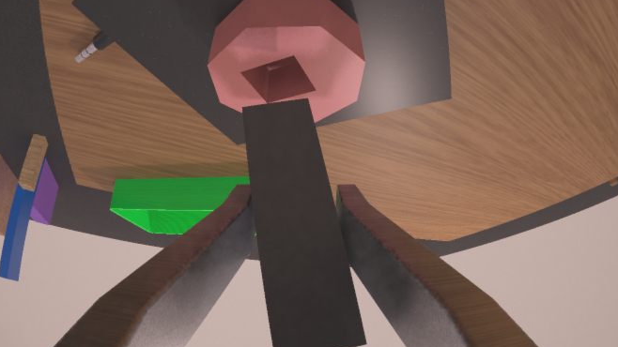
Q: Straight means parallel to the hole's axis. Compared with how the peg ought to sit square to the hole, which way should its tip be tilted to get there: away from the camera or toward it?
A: Toward it
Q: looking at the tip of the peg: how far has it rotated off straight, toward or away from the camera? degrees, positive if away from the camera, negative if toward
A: +5.9°
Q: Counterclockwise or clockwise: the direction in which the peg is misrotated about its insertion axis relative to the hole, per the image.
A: clockwise
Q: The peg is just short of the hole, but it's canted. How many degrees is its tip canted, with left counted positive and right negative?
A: +9.3°
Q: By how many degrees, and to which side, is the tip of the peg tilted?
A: 9.3° to the left
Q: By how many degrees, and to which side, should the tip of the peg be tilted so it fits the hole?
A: 9.3° to the right
